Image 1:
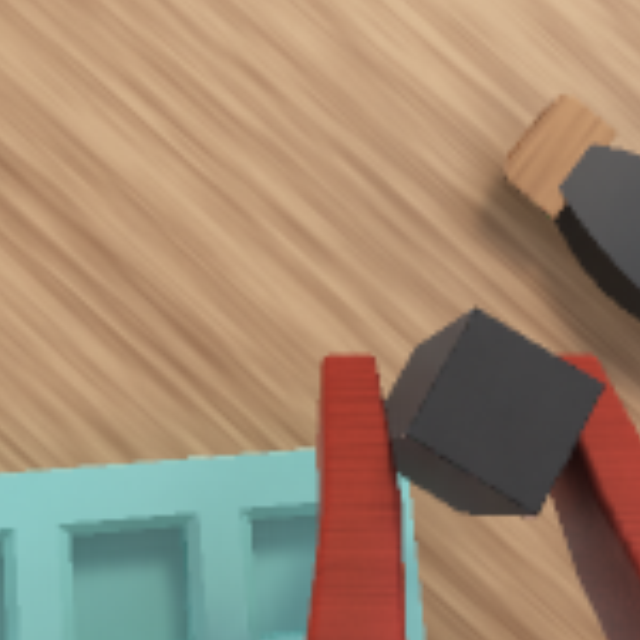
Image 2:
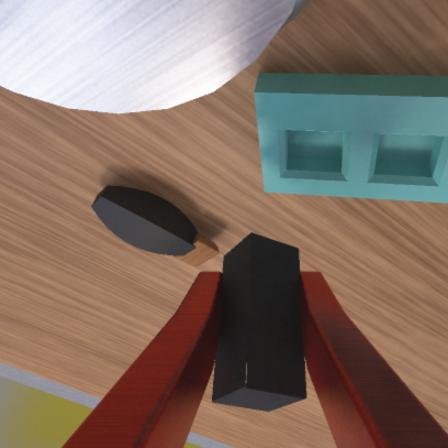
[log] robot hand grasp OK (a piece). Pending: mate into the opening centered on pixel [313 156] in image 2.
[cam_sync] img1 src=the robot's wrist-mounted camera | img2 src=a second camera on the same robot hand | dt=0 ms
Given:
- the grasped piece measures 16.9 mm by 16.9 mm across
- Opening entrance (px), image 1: (314,575)
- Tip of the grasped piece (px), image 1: (437,429)
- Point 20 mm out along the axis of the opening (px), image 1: (345,591)
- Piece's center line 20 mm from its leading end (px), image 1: (468,420)
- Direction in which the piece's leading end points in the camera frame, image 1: [-0.02, 0.25, 0.97]
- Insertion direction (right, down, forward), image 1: [-0.13, 0.20, 0.97]
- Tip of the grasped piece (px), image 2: (260,251)
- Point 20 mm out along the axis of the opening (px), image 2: (310,209)
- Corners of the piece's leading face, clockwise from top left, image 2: (223,255), (251,231), (298,247), (269,269)
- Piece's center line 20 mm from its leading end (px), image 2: (259,318)
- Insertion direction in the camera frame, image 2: [0.13, -0.66, 0.74]
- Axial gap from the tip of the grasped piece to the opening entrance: 21.5 mm
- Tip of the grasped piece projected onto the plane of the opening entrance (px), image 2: (268,196)
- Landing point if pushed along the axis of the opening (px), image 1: (395,430)
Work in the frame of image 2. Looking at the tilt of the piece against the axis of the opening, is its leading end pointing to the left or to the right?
Left
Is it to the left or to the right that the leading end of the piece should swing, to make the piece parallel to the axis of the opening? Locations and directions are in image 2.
Right
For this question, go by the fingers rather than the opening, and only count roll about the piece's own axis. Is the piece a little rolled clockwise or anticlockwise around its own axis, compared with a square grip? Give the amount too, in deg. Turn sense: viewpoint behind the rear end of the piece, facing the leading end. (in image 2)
Clockwise, 31.6°
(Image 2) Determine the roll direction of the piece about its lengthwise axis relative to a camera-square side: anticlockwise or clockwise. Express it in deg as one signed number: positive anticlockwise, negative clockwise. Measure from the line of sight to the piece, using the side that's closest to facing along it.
-31.2
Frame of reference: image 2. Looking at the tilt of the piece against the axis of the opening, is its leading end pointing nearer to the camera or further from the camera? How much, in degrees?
Nearer, 2.6°
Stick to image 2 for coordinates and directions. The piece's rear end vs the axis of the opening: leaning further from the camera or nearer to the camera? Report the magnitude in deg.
Further, 2.6°
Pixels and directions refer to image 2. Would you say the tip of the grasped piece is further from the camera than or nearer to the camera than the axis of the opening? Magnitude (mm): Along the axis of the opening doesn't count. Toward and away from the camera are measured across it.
Further, 22.2 mm
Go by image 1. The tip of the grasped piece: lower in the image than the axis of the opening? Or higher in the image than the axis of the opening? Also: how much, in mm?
Higher, 21.9 mm
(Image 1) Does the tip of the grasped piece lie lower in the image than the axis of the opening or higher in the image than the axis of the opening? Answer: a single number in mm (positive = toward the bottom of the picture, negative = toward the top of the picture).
-21.9
